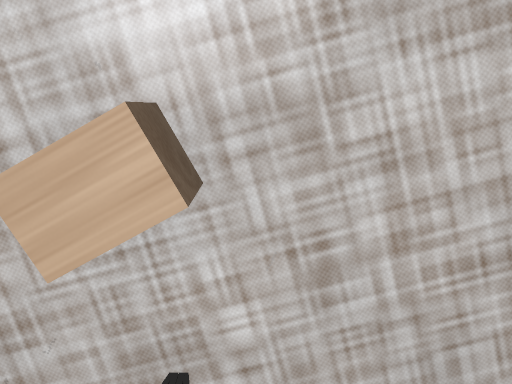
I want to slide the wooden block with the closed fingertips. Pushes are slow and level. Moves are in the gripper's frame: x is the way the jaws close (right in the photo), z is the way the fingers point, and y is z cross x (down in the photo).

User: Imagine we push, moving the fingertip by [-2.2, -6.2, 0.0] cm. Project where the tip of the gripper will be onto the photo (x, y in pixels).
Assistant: [109, 215]

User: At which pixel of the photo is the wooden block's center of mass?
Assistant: [107, 184]

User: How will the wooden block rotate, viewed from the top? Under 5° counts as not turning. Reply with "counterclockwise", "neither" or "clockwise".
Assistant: clockwise
